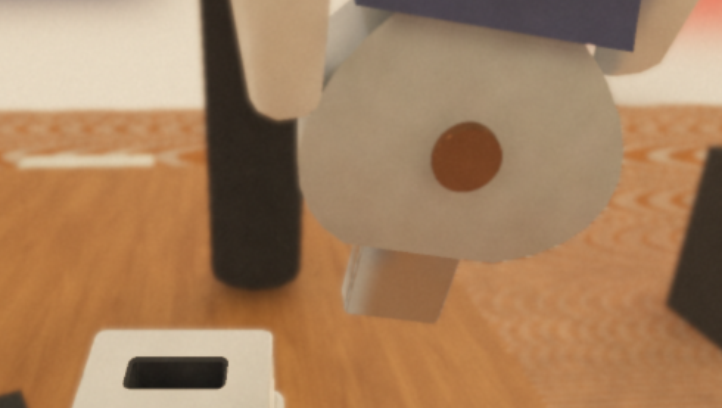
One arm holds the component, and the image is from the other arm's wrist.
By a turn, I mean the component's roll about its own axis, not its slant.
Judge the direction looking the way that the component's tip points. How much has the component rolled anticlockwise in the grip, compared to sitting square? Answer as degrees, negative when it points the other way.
-18

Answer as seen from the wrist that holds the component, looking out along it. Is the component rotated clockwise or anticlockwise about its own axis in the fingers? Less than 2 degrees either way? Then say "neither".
Clockwise
